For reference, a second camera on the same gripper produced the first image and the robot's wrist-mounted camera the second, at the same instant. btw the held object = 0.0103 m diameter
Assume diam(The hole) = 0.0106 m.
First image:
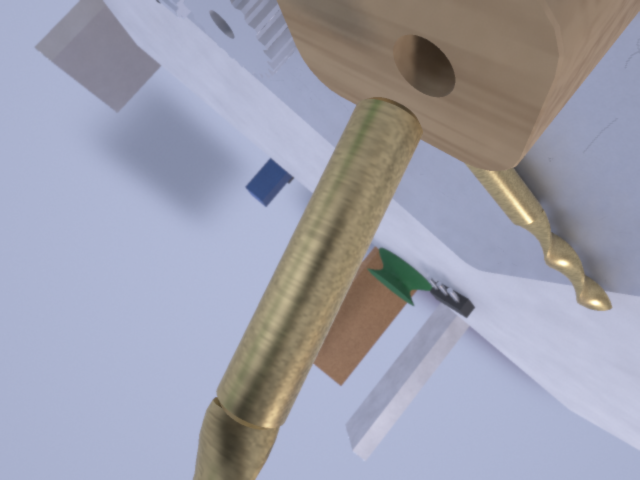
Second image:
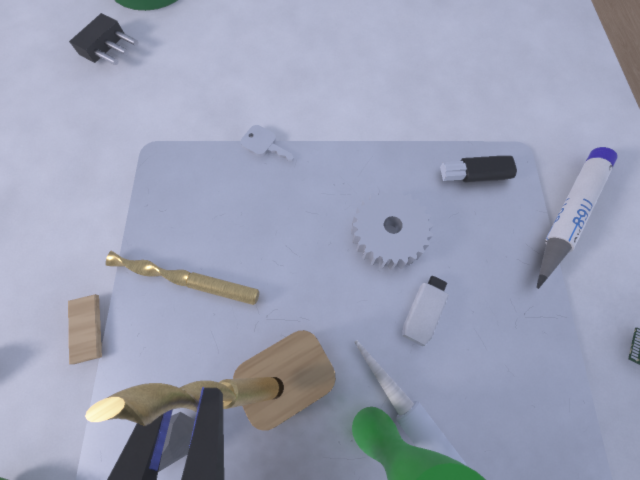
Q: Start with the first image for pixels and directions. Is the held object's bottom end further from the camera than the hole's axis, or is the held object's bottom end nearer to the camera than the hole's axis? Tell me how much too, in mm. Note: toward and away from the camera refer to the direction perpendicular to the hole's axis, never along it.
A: 0 mm
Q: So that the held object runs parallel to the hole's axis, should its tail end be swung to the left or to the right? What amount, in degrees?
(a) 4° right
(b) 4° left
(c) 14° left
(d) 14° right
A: c
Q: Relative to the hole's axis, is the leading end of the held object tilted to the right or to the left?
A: left
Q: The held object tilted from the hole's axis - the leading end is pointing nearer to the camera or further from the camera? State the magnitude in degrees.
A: 0°
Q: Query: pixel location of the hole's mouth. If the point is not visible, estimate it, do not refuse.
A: [423, 68]
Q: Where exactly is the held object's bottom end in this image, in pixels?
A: [391, 114]
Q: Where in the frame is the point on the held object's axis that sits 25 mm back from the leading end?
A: [314, 274]
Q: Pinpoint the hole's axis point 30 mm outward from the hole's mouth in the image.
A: [287, 228]
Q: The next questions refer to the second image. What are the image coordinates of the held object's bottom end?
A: [269, 388]
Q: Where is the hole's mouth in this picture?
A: [273, 388]
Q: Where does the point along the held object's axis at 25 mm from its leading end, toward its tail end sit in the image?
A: [247, 391]
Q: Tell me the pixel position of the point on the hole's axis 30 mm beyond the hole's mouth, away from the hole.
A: [264, 391]
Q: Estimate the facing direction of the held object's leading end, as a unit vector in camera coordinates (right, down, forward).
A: [0.22, 0.33, 0.92]
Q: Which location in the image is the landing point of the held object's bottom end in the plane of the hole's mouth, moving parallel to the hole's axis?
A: [271, 387]
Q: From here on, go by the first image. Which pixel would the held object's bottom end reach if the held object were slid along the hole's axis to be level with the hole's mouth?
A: [427, 73]
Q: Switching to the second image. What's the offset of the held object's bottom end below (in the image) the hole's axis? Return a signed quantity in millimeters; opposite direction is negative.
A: 0
